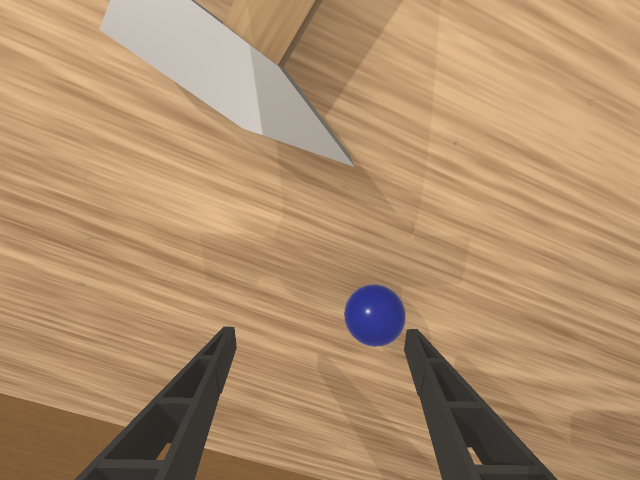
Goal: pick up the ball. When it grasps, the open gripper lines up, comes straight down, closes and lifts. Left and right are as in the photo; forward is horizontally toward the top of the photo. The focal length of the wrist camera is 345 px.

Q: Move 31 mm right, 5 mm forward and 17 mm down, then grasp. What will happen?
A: It slips out as the fingers close.

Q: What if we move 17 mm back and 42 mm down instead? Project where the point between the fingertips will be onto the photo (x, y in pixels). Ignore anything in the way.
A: (320, 314)

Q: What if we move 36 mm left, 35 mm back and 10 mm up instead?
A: (247, 409)

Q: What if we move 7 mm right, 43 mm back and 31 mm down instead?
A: (333, 361)

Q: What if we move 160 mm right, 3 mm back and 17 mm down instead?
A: (628, 323)

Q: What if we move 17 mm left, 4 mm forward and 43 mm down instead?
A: (291, 282)

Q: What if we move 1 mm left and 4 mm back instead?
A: (317, 344)
